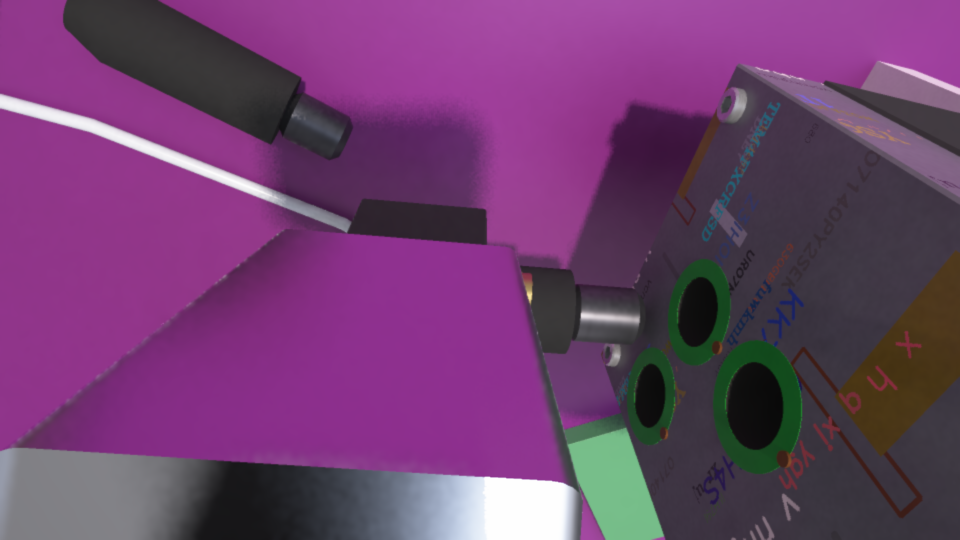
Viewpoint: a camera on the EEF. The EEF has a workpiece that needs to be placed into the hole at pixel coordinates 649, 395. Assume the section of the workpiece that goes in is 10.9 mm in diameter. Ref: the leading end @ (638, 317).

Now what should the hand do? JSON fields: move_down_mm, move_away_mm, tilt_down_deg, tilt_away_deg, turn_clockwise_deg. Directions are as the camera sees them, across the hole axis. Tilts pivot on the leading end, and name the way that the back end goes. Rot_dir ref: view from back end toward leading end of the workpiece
{"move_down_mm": 14.1, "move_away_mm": -3.7, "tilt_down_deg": -3, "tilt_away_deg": -8, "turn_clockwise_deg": 0}

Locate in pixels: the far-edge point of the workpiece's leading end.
(632, 317)

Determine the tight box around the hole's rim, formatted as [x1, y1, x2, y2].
[634, 363, 665, 427]

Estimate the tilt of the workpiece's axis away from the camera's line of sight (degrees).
71°

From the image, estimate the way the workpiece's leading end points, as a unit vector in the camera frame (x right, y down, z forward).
[1.00, 0.08, 0.04]

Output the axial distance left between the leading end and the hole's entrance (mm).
1.7 mm

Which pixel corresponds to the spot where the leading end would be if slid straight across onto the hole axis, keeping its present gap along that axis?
(640, 394)

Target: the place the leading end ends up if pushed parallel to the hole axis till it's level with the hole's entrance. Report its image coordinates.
(646, 318)
